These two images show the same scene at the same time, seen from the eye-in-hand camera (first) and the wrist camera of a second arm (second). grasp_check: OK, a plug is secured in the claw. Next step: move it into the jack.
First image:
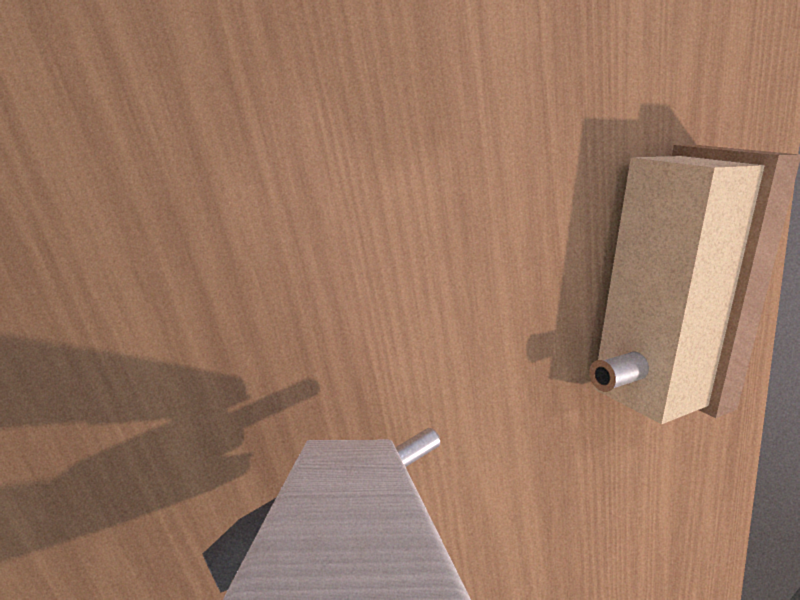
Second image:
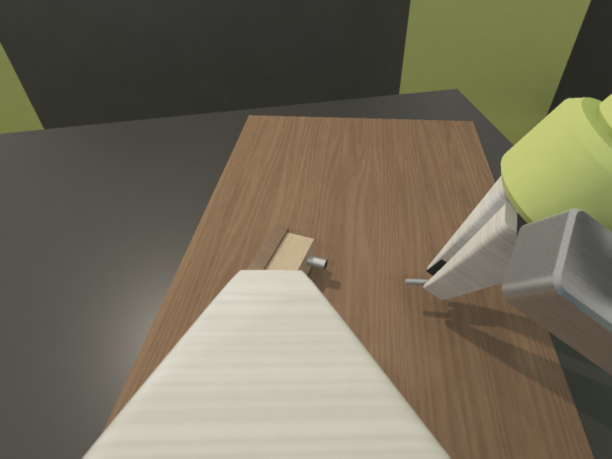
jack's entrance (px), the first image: [602, 375]
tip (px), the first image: [435, 435]
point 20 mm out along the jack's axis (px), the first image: [543, 394]
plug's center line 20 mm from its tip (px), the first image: [345, 490]
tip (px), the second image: [405, 281]
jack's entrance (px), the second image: [326, 264]
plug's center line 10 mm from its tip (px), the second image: [421, 282]
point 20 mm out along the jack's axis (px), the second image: [354, 271]
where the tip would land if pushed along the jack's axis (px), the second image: [324, 261]
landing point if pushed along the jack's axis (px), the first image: [623, 376]
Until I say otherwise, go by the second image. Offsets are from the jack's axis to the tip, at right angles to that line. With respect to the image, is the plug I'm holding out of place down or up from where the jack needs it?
up
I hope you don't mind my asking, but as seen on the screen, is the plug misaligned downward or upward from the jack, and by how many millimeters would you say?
Upward, 1.9 mm
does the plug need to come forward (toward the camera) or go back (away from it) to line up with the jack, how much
back, 5.8 mm
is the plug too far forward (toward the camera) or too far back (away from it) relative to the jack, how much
too far forward, 5.8 mm
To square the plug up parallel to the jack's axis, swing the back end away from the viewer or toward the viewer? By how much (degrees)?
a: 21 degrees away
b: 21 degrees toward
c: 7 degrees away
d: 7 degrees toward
d
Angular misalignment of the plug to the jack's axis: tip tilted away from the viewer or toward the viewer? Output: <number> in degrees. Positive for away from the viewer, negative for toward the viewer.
-7
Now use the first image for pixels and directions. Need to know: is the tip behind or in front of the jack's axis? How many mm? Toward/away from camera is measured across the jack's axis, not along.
5.9 mm in front
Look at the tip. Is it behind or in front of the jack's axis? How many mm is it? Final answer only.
5.9 mm in front
